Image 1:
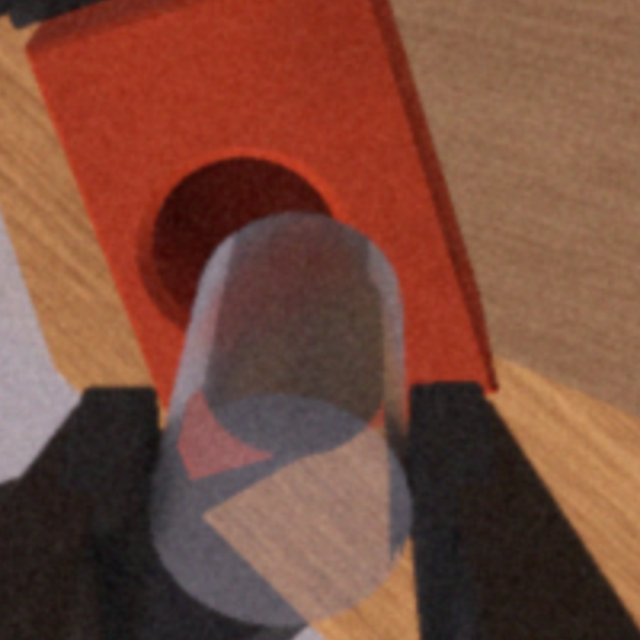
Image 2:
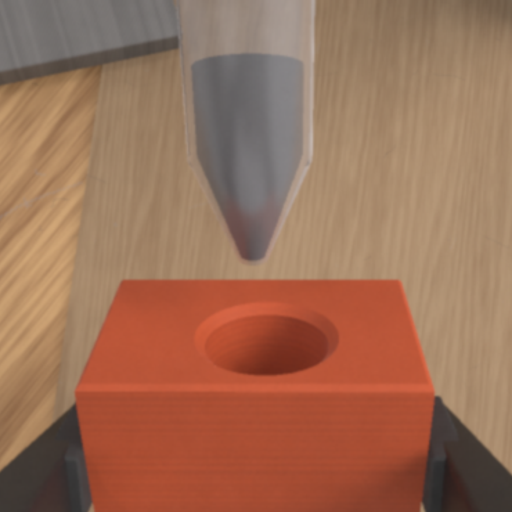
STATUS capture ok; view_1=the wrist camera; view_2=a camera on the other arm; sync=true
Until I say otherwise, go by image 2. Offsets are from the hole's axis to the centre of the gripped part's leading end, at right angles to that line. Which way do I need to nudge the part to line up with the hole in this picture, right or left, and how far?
Right, 2.5 mm

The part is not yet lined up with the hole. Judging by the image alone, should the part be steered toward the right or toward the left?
Toward the right

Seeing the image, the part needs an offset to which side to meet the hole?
The right

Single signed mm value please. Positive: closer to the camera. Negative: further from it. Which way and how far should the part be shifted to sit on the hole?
9.8
